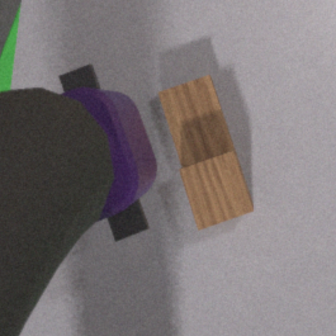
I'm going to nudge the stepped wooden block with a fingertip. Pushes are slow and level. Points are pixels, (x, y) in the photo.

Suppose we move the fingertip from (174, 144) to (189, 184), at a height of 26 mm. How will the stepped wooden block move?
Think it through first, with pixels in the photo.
In the photo, it goes mostly down.
The center of mass is at (209, 160).
The push's line passes left of the center of mass.
Pushing down, left of the center of mass, turns it counterclockwise.
Answer: It slides, and turns counterclockwise by about 15° (seen from above).
